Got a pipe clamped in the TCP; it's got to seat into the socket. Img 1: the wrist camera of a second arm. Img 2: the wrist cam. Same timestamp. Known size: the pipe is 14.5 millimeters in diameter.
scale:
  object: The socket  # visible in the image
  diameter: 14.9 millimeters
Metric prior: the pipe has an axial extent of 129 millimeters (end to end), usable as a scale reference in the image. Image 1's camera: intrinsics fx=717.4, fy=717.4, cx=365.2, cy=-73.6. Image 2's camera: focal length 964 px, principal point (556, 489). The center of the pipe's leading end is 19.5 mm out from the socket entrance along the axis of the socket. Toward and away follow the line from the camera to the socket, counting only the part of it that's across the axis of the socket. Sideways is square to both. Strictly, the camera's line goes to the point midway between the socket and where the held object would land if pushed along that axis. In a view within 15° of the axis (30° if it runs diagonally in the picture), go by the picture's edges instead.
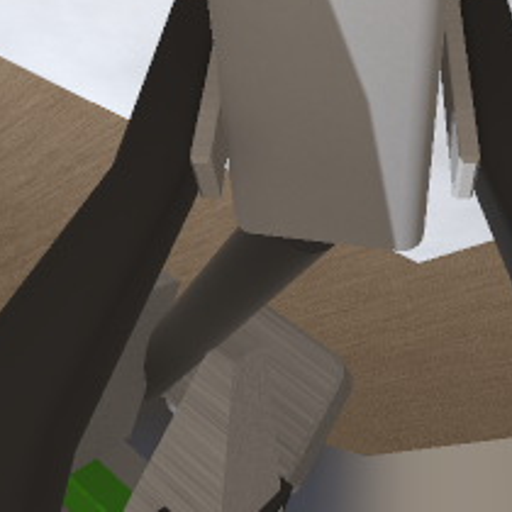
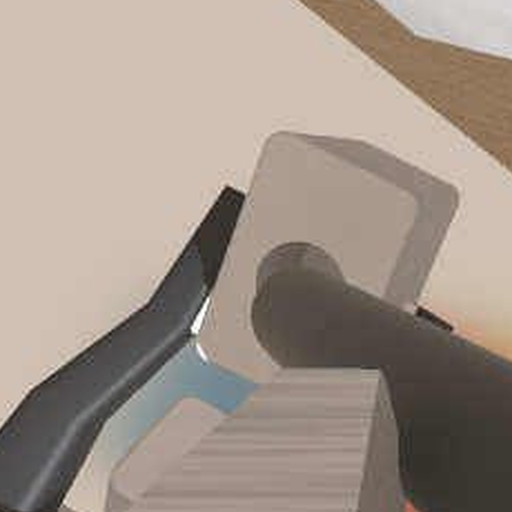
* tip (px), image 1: (308, 208)
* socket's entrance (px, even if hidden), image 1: (343, 136)
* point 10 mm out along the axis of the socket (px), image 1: (343, 179)
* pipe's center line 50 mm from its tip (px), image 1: (226, 292)
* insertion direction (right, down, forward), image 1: [0.02, -0.85, -0.53]
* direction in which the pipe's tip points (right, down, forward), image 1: [0.41, -0.62, -0.67]
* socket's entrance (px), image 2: (300, 288)
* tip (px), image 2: (302, 317)
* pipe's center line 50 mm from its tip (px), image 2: (401, 388)
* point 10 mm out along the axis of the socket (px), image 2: (282, 295)
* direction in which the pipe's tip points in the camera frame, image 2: [-0.42, -0.30, 0.86]
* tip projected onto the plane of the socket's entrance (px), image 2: (336, 299)
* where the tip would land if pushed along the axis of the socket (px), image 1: (305, 127)
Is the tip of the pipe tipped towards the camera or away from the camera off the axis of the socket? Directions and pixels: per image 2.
away
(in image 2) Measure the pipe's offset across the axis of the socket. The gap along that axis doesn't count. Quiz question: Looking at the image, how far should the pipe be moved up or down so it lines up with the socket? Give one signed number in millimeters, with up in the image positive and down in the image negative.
+4.0 mm
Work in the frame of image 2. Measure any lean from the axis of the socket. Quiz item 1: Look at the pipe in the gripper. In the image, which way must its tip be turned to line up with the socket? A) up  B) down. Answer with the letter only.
B
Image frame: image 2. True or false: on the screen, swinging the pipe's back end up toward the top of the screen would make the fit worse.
False
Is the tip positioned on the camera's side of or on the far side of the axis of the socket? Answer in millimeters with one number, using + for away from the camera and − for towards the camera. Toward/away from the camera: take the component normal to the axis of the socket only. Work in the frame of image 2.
-4.5
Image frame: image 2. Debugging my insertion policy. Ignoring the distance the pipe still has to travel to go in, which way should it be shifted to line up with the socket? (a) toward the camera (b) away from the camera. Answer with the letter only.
b
